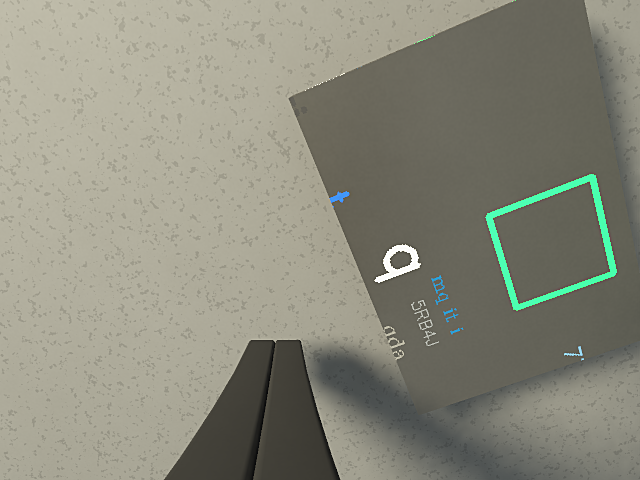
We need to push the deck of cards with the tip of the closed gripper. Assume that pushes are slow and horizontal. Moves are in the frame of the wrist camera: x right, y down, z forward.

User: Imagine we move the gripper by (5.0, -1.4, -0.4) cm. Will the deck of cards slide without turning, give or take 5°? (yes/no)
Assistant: no

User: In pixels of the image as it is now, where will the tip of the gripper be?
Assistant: (477, 306)

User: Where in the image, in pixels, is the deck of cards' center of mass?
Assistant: (474, 217)
